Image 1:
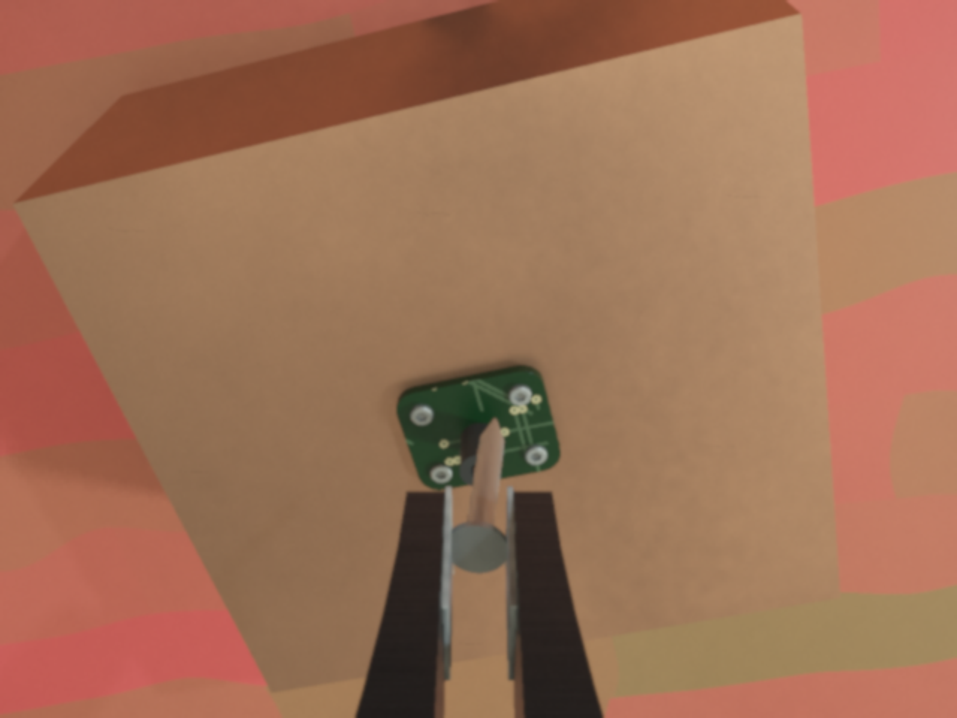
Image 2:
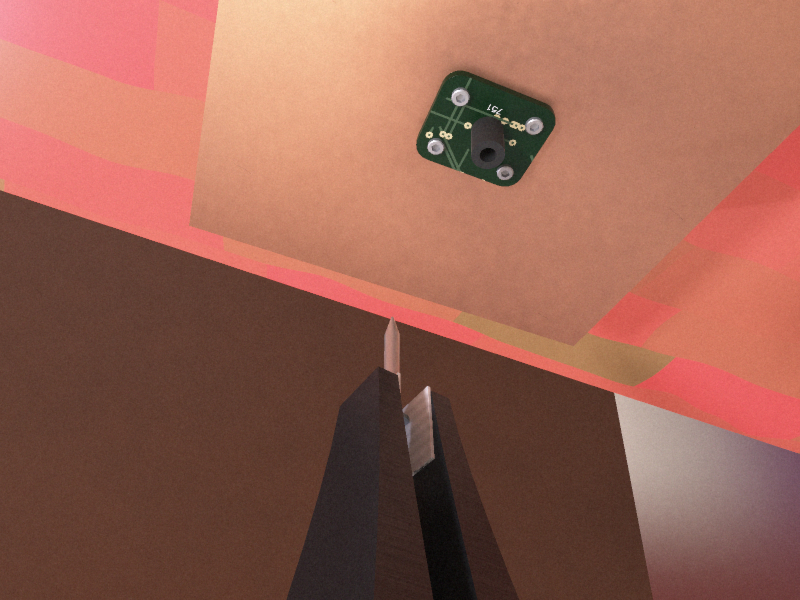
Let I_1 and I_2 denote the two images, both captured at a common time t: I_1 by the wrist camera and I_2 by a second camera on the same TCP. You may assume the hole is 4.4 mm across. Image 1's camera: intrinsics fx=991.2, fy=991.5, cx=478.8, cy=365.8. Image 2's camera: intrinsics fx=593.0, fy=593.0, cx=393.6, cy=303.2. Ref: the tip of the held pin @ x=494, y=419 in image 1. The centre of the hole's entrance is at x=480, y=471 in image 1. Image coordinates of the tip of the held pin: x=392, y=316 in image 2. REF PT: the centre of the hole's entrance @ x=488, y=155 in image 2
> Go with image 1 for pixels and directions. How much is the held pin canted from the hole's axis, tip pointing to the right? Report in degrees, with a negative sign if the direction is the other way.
5.4
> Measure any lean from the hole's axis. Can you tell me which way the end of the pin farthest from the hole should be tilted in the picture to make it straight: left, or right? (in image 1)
Right
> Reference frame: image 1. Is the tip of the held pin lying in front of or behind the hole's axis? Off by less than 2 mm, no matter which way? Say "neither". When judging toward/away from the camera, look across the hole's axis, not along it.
In front
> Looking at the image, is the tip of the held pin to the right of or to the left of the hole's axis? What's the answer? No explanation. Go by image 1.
Right
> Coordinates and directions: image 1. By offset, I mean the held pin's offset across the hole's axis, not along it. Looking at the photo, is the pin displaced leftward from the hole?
No
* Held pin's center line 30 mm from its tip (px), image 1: x=477, y=545
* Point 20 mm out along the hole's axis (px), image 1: x=480, y=535
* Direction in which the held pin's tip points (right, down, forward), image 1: [0.09, -0.53, 0.84]
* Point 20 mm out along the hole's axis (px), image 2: x=489, y=203
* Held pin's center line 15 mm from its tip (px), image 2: x=391, y=364
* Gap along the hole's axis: 33.0 mm
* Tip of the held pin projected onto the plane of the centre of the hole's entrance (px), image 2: x=402, y=233
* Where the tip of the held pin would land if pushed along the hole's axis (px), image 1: x=492, y=319
